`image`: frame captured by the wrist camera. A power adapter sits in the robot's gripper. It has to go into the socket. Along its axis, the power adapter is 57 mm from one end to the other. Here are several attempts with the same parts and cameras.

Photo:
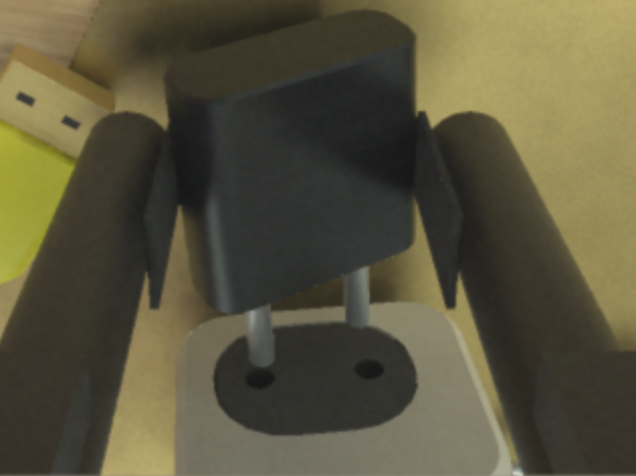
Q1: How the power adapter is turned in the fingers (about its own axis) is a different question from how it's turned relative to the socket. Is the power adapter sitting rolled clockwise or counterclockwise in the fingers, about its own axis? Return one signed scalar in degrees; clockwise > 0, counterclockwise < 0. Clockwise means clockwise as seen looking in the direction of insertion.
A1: -27

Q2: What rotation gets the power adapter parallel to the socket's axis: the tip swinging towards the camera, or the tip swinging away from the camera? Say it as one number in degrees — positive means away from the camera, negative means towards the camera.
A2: -4

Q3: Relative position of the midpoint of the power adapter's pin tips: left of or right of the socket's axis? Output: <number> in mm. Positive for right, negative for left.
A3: -0.5
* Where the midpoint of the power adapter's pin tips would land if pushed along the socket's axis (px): (311, 354)

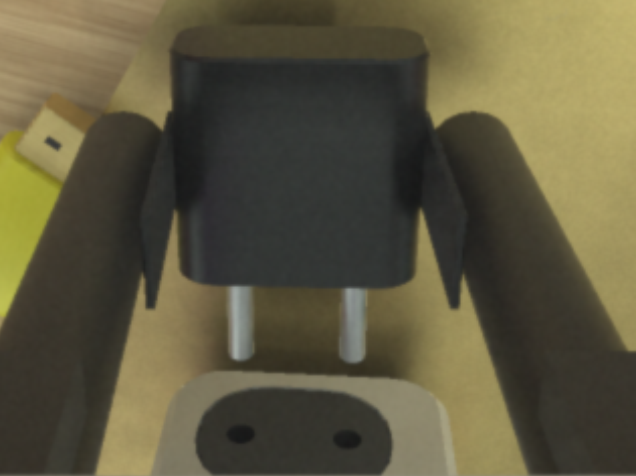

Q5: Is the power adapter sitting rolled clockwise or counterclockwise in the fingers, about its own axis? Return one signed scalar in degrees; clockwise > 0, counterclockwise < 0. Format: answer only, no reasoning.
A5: +2

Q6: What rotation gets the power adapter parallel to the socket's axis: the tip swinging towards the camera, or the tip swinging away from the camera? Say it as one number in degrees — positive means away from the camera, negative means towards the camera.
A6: -1

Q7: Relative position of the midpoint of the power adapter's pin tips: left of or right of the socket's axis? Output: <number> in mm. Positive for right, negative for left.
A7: +0.2
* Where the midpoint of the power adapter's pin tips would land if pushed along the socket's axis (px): (294, 436)
